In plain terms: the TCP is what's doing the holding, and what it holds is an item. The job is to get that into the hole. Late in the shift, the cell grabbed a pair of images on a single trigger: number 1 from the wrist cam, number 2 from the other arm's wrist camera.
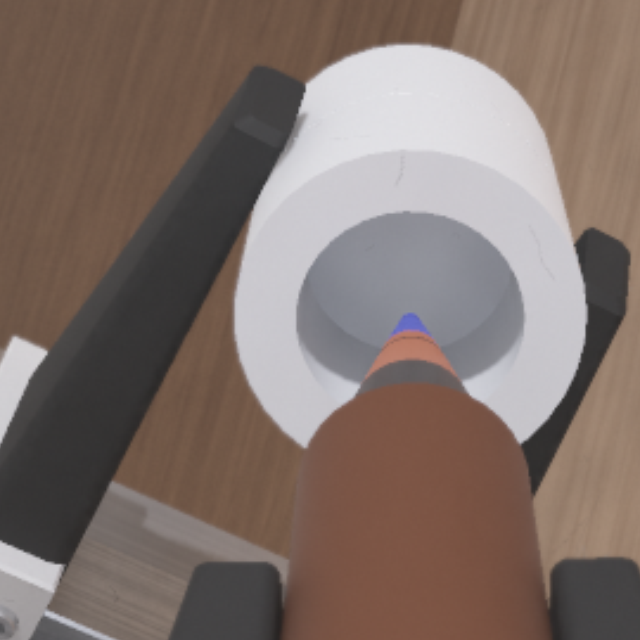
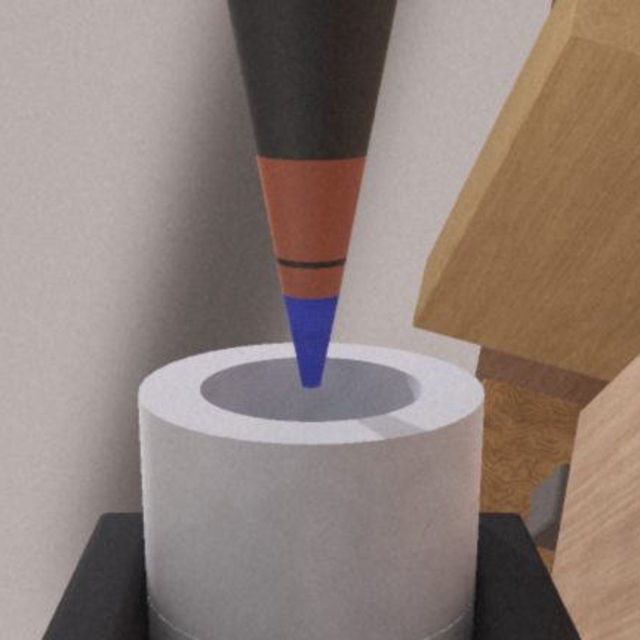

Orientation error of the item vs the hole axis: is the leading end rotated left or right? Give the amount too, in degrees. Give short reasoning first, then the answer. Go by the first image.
Leading end at (410, 321)
50 mm back along its center line: (414, 555)
If it were straight, that would be at (414, 555)
The difference has a component of 0.0 px right
At about 13.12 px/mm, that's 0.0 / 13.12 = 0.0 mm
Its rear end leans asin(0.0 / 50) = 0° that way
Answer: 0°
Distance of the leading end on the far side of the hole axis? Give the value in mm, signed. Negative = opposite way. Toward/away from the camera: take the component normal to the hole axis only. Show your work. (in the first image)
The first image: leading end at (410, 321), hole at (410, 321)
The second image: leading end at (311, 385), hole at (311, 386)
Let g be the gap along the axis, d the offset away from the first image's camera, and s the offset to the right in the first image
s ≈ 0.0 mm
In the first image it looks 0.1 mm out along the axis: 0.35 g + 0.93 d = 0.1
In the second image it looks 0.1 mm out along the axis: 0.96 g - 0.26 d + 0.14 s = 0.1
Solving: g = 0.1 mm, d = 0.1 mm
Answer: 0.1
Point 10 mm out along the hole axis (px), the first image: (410, 359)
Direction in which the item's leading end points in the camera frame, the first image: [0.01, -0.42, 0.91]
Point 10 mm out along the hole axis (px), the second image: (311, 290)
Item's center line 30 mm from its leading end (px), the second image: (311, 79)
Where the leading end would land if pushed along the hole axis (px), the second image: (311, 386)
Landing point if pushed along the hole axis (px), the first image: (410, 321)
